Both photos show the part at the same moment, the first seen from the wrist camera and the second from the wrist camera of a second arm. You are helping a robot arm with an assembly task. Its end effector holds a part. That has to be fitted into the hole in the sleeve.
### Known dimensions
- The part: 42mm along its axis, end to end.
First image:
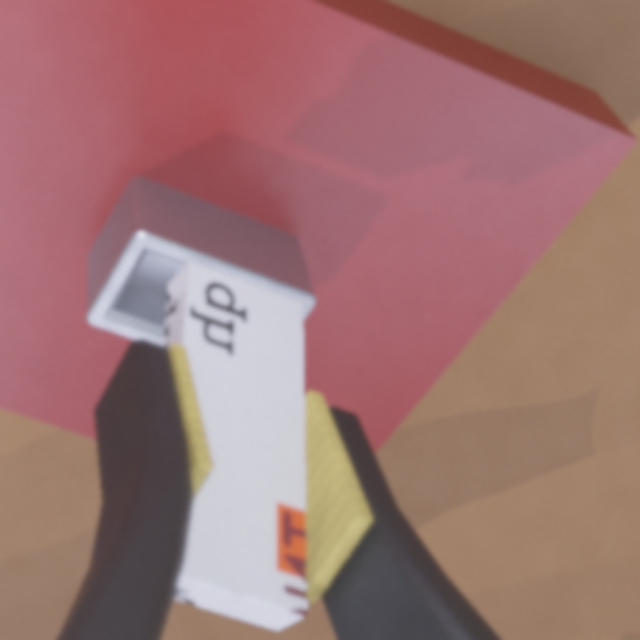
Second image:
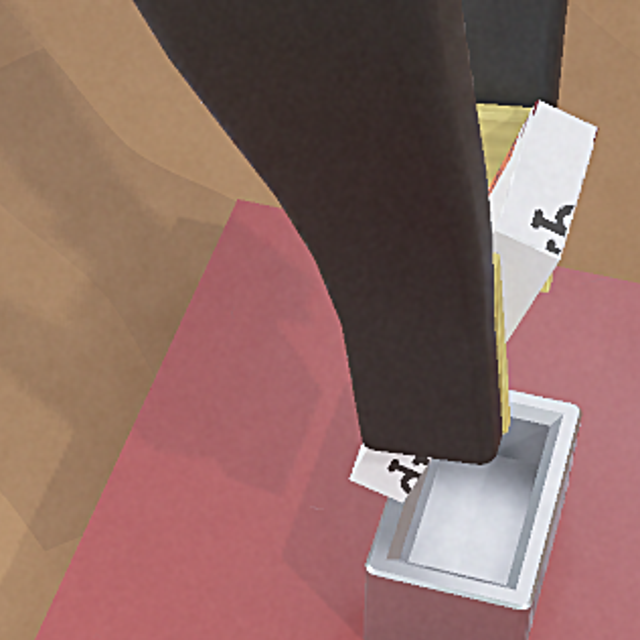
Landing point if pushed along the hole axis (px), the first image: (230, 264)
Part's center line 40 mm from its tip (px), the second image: (539, 191)

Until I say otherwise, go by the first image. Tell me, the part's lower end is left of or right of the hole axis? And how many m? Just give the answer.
Right, 0.0053 m

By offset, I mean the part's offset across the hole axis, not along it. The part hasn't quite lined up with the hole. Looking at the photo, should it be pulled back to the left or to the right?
It should be pulled back to the left.
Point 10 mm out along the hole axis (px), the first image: (207, 358)

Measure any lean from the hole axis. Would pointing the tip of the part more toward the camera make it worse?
Yes

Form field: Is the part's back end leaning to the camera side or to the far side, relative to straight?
The back end leans 14° to the far side.
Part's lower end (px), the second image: (396, 431)
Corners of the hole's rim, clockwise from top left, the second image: (450, 396), (551, 418), (507, 578), (399, 553)
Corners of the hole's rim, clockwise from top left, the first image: (147, 256), (290, 308), (250, 363), (112, 314)
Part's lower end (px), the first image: (235, 292)

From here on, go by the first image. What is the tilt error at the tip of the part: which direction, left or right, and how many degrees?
Right, 10°

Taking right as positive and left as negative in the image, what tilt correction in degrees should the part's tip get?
-10°
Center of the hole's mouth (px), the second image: (477, 484)
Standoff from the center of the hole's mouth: 0.0063 m
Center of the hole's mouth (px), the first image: (200, 311)
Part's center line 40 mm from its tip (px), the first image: (224, 584)
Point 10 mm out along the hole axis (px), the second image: (485, 427)

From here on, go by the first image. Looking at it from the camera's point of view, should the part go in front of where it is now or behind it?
behind

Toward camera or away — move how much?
8.1 mm away from the camera.
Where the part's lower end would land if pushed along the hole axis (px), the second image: (394, 466)
